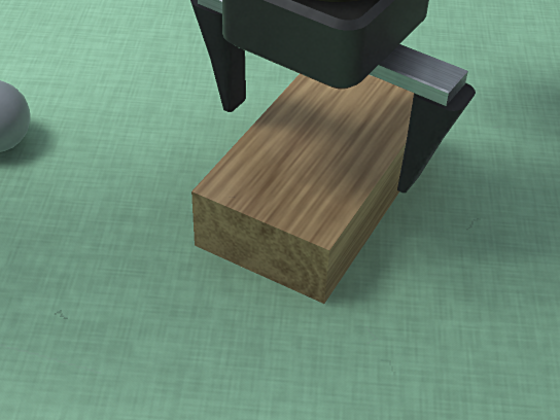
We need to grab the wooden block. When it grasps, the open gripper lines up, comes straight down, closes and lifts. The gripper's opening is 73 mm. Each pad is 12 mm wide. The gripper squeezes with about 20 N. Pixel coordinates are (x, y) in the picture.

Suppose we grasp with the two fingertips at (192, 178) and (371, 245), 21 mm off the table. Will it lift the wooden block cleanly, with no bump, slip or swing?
Yes
